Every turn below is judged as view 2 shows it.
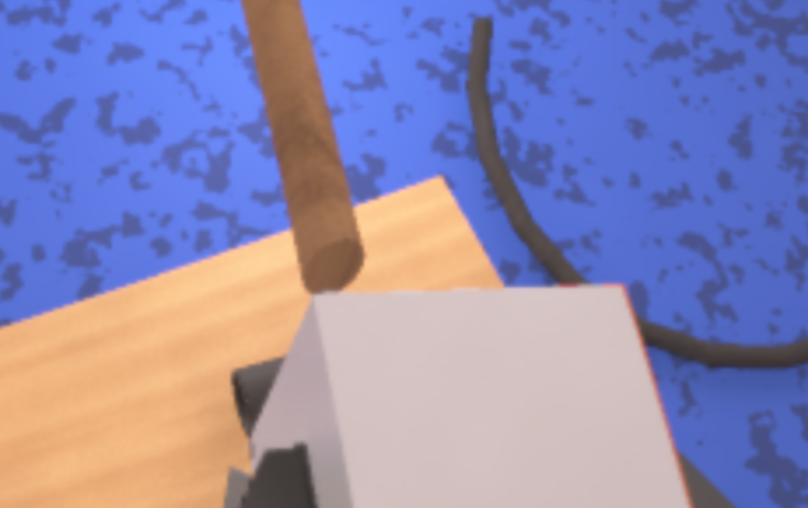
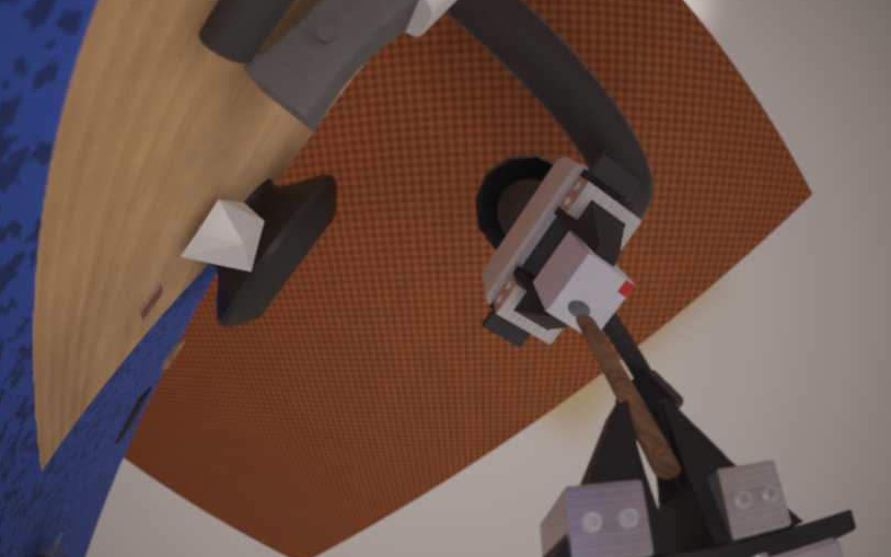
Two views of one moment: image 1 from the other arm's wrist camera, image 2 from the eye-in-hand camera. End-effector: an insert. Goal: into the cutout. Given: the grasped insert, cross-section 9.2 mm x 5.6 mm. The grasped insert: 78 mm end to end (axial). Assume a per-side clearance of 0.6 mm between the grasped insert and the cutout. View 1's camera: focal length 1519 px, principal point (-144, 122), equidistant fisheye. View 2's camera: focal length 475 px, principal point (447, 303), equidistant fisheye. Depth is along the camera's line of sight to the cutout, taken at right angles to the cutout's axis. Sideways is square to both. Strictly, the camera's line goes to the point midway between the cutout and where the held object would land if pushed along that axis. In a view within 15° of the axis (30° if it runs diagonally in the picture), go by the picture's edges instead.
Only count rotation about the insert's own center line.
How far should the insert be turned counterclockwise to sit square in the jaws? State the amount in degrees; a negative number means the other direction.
+32
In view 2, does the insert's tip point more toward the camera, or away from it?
away
